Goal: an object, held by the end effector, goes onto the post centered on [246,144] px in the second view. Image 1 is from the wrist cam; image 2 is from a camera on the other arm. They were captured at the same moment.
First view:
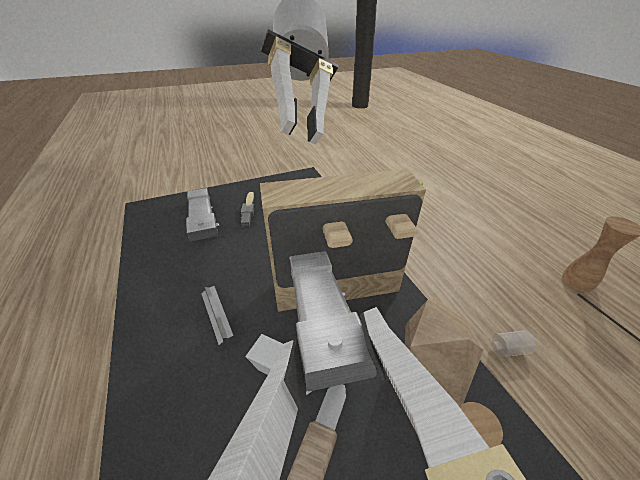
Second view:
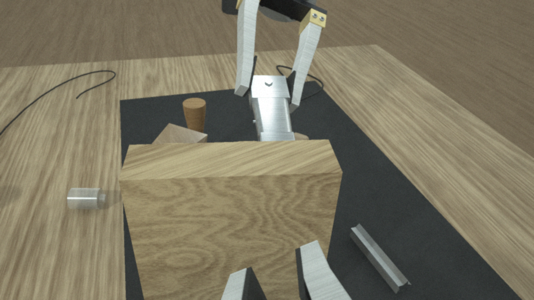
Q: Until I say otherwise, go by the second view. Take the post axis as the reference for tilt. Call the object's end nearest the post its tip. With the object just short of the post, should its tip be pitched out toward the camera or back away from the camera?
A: Out toward the camera
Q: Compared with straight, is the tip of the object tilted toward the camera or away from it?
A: The tip is tilted 10° away from the camera.
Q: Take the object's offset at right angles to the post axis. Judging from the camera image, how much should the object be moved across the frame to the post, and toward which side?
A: 21.3 mm toward the left
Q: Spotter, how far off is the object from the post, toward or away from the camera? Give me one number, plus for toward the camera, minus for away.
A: -16.7 mm
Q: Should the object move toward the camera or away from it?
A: toward
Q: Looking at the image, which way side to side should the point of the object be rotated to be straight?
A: Right
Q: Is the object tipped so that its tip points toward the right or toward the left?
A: Its tip points toward the left.
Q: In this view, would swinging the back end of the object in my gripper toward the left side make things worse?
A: No
